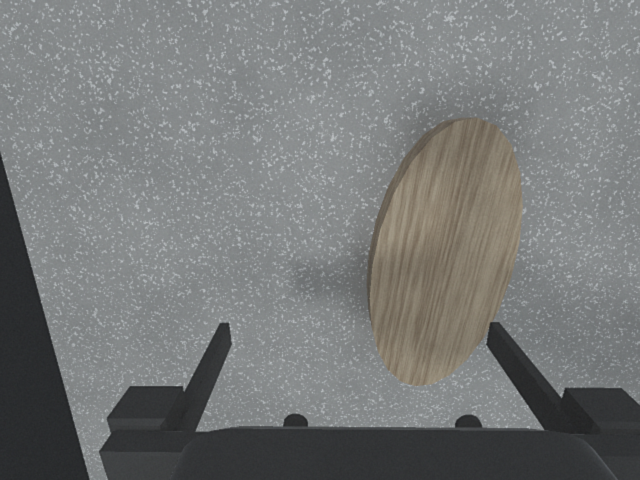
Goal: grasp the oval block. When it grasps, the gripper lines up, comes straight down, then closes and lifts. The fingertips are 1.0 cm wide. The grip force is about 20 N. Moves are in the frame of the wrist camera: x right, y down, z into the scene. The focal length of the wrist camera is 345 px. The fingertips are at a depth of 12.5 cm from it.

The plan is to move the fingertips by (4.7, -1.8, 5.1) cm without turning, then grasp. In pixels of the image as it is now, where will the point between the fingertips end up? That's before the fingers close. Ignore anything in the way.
(438, 269)

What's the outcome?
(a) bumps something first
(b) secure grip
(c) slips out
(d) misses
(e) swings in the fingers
b

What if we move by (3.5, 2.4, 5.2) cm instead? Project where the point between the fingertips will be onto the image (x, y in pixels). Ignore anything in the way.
(415, 352)

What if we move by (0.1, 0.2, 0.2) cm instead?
(361, 336)

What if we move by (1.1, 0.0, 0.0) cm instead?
(389, 332)

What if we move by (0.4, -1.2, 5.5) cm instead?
(354, 281)

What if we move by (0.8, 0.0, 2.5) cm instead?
(368, 317)

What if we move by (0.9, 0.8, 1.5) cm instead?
(375, 341)

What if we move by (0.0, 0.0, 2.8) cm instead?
(350, 315)
